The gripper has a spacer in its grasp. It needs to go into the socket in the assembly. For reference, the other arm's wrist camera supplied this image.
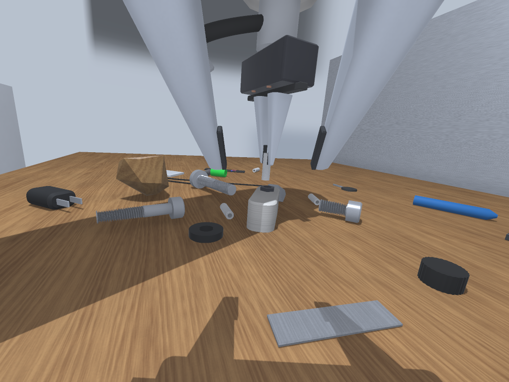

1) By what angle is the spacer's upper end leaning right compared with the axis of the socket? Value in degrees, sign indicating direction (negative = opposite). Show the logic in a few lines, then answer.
Leading end at (265, 179)
30 mm back along its center line: (267, 154)
If it were straight, that would be at (267, 154)
The difference has a component of 0.1 px right
At about 0.86 px/mm, that's 0.1 / 0.86 = 0.1 mm
Its upper end leans asin(0.1 / 30) = 0° that way
Answer: 0
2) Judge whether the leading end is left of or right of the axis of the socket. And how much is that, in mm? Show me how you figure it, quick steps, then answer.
Leading end at (265, 179), socket at (267, 186)
Gap along the axis ≈ 7.9 mm
Pushed straight in, it lands at (264, 186)
Its miss has a component of 2.7 px left
Scale that way ≈ 0.83 px/mm
Offset = 2.7 / 0.83 = 3.3 mm
Answer: 3.3 mm left
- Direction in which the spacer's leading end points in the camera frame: [-0.07, 0.97, 0.24]
